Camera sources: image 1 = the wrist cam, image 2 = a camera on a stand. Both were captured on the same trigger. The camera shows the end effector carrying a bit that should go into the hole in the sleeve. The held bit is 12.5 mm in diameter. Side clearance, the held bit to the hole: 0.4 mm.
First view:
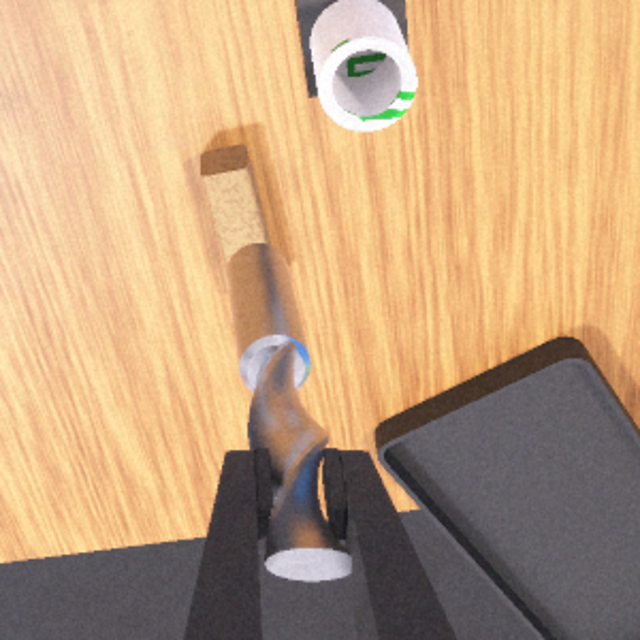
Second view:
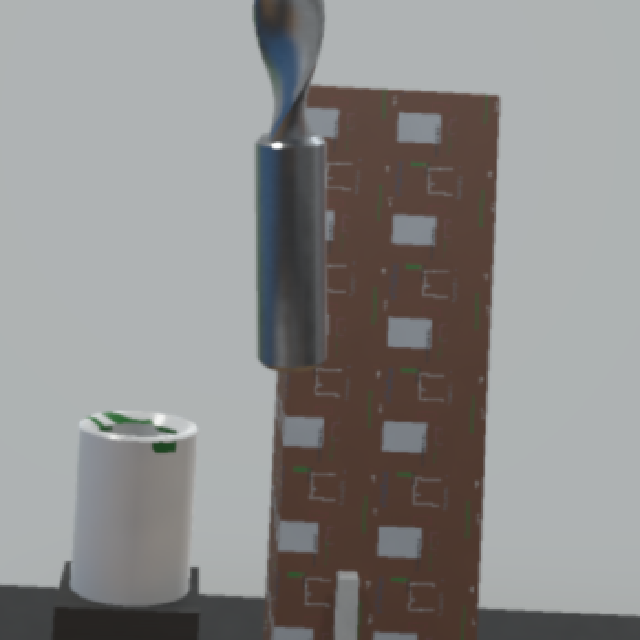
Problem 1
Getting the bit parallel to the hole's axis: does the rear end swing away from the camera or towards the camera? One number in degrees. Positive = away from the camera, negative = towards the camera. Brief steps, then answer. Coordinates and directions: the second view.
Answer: If it were straight, the bit would be seen about 79° from end-on
It's seen about 75° from end-on
Its rear end leans 79 - 75 = 4° towards the camera, so its leading end points away from the camera
Answer: 4
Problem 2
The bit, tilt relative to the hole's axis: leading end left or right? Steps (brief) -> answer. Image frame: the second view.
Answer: Leading end at [292, 364]
50 mm back along its center line: [289, 85]
If it were straight, that would be at [309, 84]
The difference has a component of 20.0 px left
At about 5.69 px/mm, that's 20.0 / 5.69 = 3.5 mm
Its rear end leans asin(3.5 / 50) = 4° that way, so its leading end points right
Answer: right
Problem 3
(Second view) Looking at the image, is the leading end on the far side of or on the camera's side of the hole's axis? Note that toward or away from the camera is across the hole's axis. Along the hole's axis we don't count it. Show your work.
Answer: The second view: leading end at [292, 364], hole at [138, 424]
The first view: leading end at [257, 268], hole at [367, 86]
Let g be the gap along the axis, d the offset away from the second view's camera, and s the offset to the right in the second view
s ≈ 25.0 mm
In the second view it looks 11.6 mm out along the axis: 0.97 g + 0.23 d - 0.01 s = 11.6
In the first view it looks 28.5 mm out along the axis: 0.37 g + 0.91 d - 0.18 s = 28.5
Solving: g = 4.0 mm, d = 34.6 mm
Answer: far side
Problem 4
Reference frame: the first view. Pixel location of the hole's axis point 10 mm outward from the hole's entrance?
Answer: [373, 106]
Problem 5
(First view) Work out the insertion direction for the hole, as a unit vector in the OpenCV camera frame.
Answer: [0.00, -0.55, 0.84]
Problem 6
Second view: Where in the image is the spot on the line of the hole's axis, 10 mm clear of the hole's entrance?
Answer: [142, 361]
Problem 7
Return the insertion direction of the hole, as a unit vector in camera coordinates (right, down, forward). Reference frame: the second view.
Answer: [-0.06, 1.00, 0.05]
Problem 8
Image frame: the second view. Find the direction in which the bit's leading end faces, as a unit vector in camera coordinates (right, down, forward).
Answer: [0.01, 0.99, 0.13]
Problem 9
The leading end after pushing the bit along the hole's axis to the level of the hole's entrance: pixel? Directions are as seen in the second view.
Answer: [291, 387]
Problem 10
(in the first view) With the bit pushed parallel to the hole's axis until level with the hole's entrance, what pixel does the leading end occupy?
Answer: [256, 258]
